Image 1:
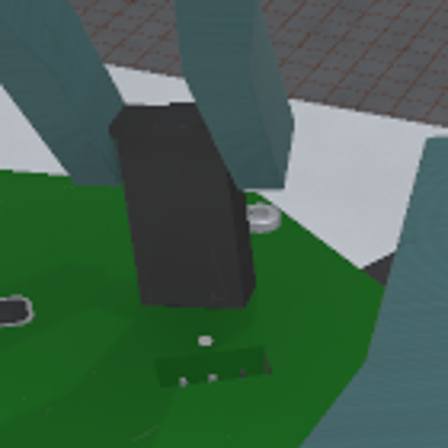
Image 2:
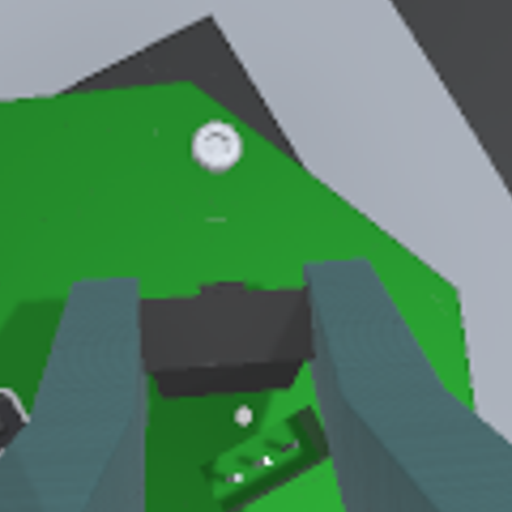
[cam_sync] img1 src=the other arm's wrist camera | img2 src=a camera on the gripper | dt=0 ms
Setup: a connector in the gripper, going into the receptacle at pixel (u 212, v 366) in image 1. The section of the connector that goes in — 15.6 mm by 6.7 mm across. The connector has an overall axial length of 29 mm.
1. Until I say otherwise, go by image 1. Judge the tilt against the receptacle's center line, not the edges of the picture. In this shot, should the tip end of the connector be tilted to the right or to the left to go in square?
It should be tilted to the left.
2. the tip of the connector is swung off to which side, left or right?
right
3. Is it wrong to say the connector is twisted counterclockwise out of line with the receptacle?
Yes
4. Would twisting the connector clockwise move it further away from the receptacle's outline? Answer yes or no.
Yes
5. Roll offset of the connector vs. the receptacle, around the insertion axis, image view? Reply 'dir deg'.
cw 25
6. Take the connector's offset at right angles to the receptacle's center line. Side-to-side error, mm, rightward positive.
-1.6 mm
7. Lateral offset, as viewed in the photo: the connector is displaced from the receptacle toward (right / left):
Left
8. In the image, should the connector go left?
No
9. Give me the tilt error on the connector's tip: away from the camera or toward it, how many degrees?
Toward the camera, 3°
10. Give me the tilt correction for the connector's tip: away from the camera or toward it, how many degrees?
Away from the camera, 3°
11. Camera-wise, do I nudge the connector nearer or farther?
nearer
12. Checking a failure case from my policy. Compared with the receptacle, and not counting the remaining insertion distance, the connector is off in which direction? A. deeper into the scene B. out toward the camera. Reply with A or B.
A
